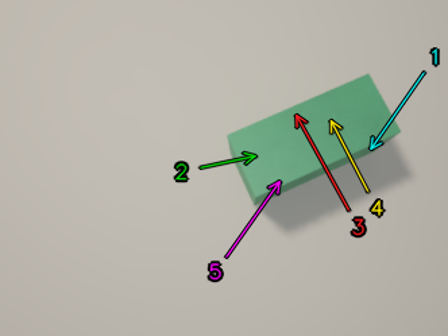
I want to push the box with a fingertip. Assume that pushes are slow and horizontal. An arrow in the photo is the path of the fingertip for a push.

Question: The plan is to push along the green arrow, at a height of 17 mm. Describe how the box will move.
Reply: It slides along with almost no turn.

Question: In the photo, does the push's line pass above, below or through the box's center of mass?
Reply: Through it

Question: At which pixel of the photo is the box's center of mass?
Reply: [307, 144]

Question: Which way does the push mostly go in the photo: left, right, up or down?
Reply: right
